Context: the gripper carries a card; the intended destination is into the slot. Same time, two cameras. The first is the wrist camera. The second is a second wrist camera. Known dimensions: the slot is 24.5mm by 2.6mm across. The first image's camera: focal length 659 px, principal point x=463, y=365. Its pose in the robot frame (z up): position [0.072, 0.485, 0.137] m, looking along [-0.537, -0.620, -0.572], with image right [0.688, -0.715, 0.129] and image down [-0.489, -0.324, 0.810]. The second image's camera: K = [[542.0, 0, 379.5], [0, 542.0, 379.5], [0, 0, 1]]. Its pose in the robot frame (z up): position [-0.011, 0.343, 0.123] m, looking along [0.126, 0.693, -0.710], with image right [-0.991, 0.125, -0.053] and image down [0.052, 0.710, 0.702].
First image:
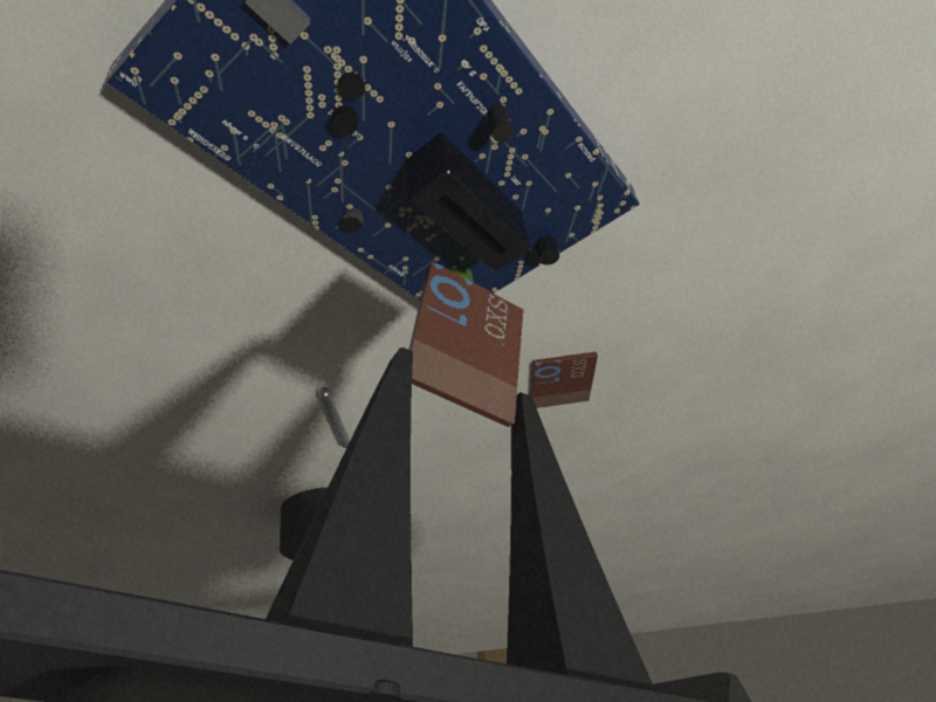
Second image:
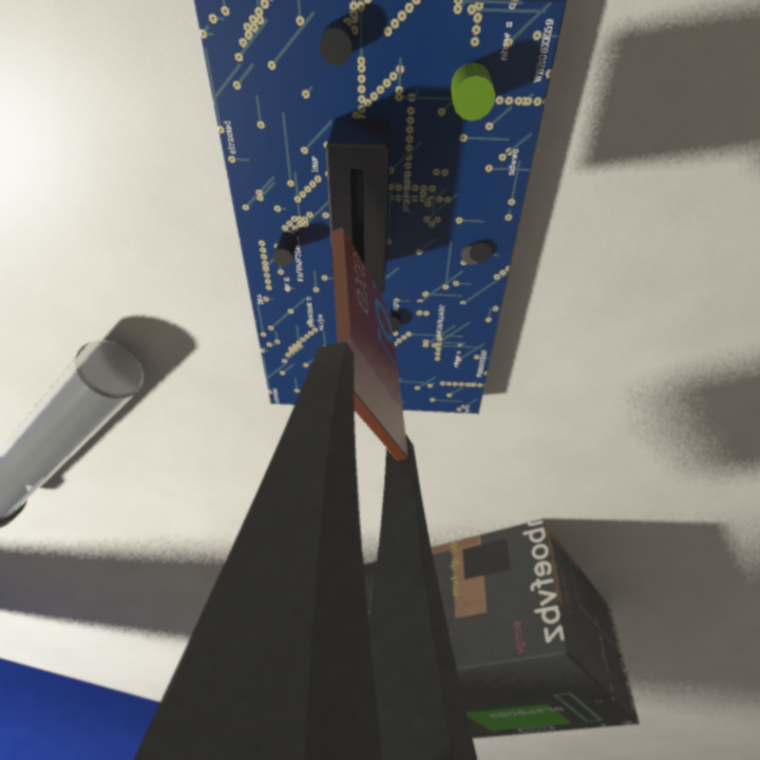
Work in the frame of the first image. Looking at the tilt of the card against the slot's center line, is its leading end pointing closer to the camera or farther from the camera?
Farther
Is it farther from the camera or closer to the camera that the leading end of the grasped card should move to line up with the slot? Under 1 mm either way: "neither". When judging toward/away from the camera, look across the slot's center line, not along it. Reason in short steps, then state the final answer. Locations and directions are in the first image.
The first image: leading end at x=476, y=288, slot at x=473, y=226
The second image: leading end at x=363, y=275, slot at x=357, y=227
Let g be the gap along the axis, d the offset away from the first image's camera, and s the offset to the right in the first image
s ≈ -2.1 mm
In the first image it looks 13.2 mm out along the axis: 0.69 g + 0.72 d + 0.01 s = 13.2
In the second image it looks 8.0 mm out along the axis: 0.49 g - 0.82 d - 0.3 s = 8.0
Solving: g = 17.6 mm, d = 1.5 mm
Answer: Closer
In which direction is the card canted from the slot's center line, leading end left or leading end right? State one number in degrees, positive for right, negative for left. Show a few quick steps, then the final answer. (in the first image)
Leading end at x=476, y=288
30 mm back along its center line: x=460, y=394
If it were straight, that would be at x=497, y=401
The difference has a component of 34.8 px left
At about 5.12 px/mm, that's 34.8 / 5.12 = 6.8 mm
Its back end leans asin(6.8 / 30) = 13° that way, so its leading end points right
Answer: 13
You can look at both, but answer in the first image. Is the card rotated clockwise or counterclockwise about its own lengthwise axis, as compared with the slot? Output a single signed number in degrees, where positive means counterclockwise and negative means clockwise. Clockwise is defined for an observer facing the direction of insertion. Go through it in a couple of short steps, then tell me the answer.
Across its leading end, its midline runs from x=429, y=263 to x=521, y=311
Matched to the slot, that would run from x=442, y=252 to x=507, y=320
So it's rolled about 21° counterclockwise
Answer: 21
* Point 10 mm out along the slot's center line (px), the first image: x=480, y=257
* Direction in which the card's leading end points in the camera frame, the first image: [0.12, -0.76, 0.64]
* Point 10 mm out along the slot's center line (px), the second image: x=353, y=253
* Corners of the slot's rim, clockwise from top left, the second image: x=349, y=168, x=363, y=169, x=364, y=278, x=352, y=277
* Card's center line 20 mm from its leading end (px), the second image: x=372, y=365
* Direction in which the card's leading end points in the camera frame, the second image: [-0.08, -0.84, 0.54]
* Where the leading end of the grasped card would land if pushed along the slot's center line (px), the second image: x=370, y=226
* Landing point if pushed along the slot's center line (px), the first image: x=466, y=233
